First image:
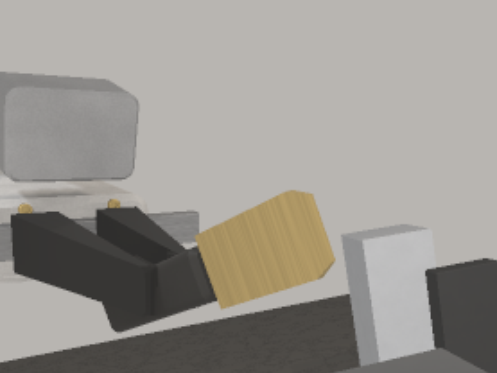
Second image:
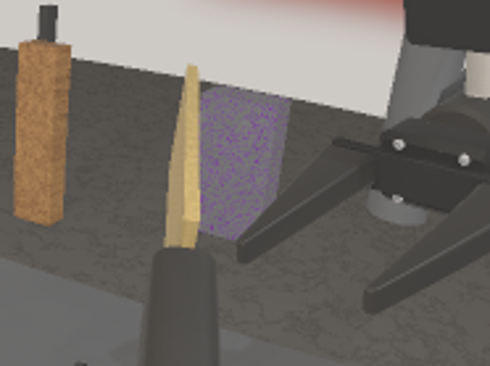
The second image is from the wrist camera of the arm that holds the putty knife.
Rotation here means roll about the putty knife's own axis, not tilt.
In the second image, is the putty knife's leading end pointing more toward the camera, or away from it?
Away
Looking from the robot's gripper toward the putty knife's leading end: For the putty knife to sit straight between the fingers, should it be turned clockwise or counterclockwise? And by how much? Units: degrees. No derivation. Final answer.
8° counterclockwise
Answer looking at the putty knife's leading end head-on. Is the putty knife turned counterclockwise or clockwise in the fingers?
Counterclockwise
